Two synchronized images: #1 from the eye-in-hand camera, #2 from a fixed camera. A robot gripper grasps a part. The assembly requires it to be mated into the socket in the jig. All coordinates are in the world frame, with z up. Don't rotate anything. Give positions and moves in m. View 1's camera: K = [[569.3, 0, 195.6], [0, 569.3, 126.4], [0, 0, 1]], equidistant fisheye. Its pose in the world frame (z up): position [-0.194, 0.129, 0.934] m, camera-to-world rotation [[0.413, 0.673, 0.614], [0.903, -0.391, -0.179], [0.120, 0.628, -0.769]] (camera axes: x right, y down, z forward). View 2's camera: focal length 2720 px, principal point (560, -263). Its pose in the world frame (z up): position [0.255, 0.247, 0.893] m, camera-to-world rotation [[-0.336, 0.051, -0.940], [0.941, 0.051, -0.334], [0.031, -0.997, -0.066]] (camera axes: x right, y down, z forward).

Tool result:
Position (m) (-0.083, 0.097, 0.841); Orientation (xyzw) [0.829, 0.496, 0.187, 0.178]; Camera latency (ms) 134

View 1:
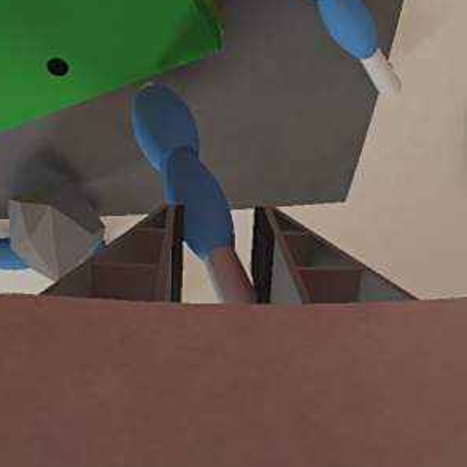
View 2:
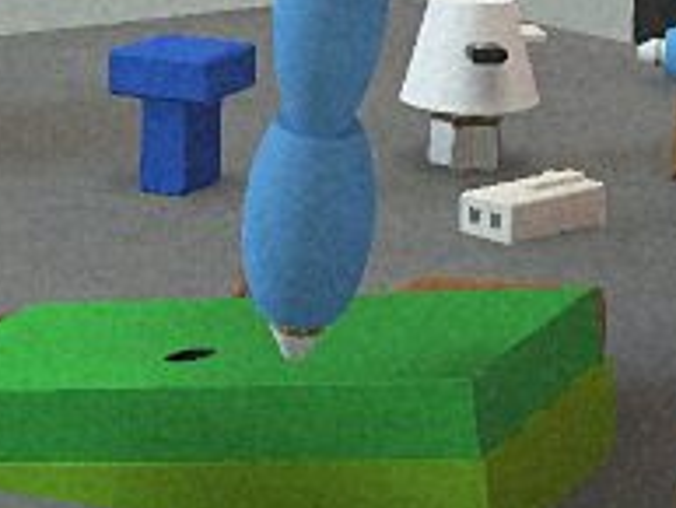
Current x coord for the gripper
-0.083 m
